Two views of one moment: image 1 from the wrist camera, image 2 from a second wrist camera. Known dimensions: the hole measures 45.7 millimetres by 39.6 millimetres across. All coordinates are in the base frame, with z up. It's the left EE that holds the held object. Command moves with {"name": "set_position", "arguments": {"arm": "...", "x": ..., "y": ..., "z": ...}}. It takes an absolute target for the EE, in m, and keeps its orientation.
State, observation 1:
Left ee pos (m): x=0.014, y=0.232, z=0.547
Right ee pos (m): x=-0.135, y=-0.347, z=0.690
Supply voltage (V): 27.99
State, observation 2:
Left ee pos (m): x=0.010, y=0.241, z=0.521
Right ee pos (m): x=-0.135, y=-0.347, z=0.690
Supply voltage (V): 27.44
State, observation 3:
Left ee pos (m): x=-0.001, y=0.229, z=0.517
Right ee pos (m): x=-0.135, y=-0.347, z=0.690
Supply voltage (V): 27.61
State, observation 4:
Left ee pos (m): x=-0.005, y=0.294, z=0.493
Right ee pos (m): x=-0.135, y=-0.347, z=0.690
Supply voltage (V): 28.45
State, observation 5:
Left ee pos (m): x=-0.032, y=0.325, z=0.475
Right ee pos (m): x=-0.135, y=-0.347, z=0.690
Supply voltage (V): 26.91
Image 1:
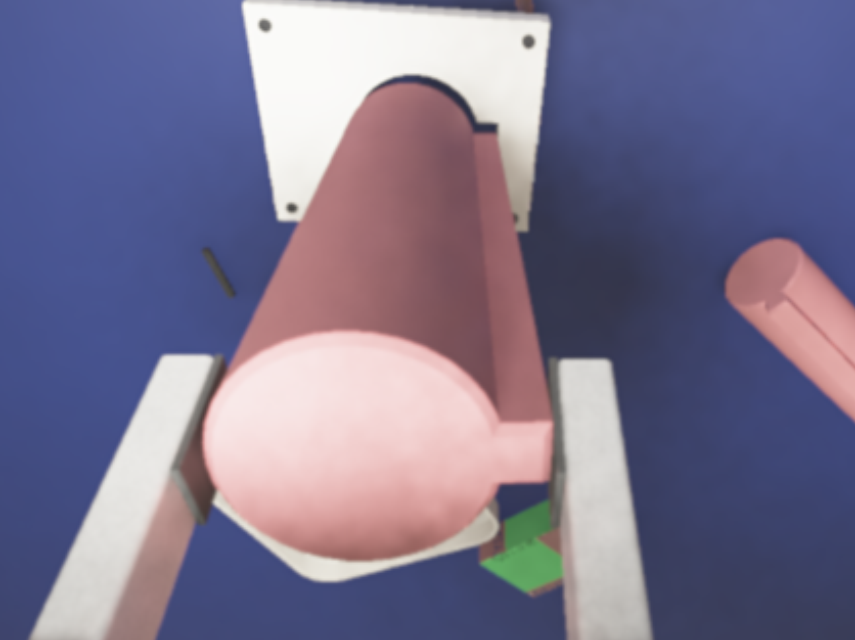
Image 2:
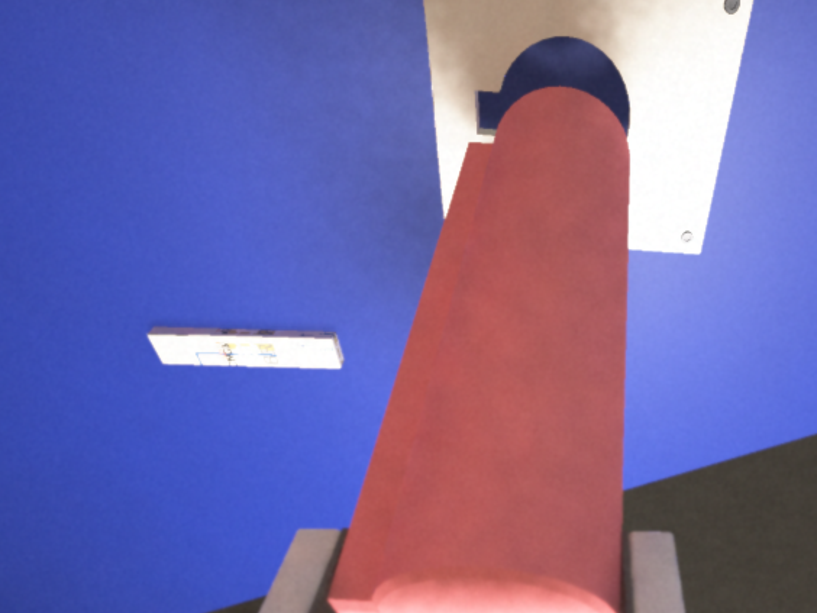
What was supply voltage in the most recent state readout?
26.91 V
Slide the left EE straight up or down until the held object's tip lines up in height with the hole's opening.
{"name": "set_position", "arguments": {"arm": "left", "x": -0.032, "y": 0.325, "z": 0.455}}
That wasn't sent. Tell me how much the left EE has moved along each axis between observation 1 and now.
x=-0.046, y=0.093, z=-0.072
